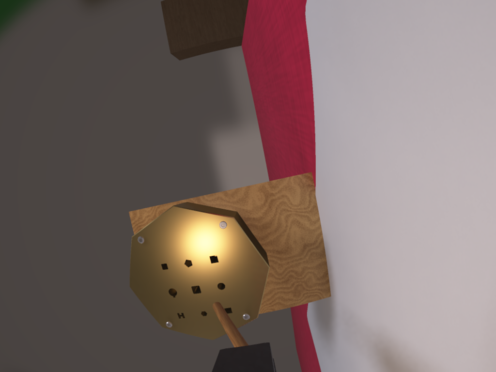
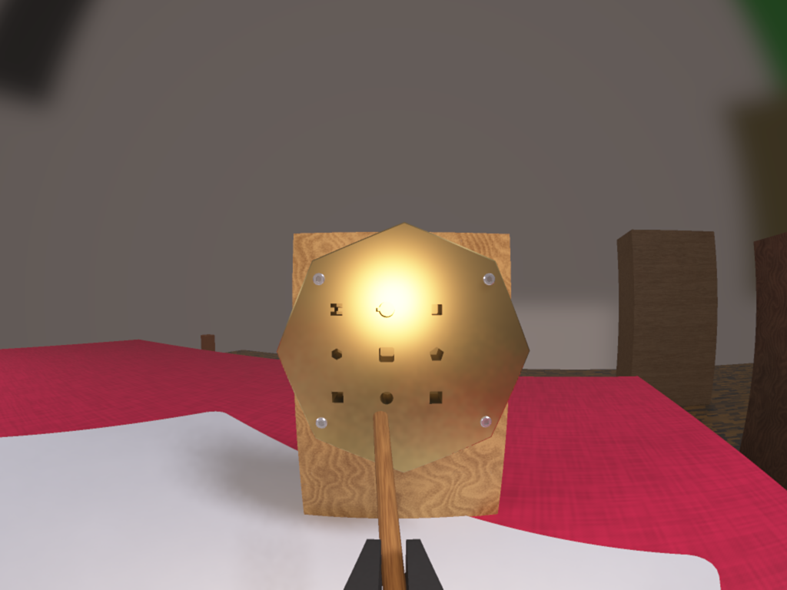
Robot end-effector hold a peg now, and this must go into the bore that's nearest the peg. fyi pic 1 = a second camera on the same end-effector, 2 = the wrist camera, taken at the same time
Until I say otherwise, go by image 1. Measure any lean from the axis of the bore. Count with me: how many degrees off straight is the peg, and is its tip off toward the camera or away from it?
14 degrees, away from the camera.
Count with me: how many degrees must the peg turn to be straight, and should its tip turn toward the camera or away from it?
14 degrees, toward the camera.
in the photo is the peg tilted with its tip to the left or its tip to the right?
left
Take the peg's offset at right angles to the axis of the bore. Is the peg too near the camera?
No
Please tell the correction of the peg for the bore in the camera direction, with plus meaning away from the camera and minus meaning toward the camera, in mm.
-1.6 mm
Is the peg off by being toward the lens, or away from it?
Away from the lens, 1.6 mm.
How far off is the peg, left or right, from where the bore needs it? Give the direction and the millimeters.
0.8 mm right
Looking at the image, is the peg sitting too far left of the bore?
No
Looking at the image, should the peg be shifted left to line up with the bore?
Yes
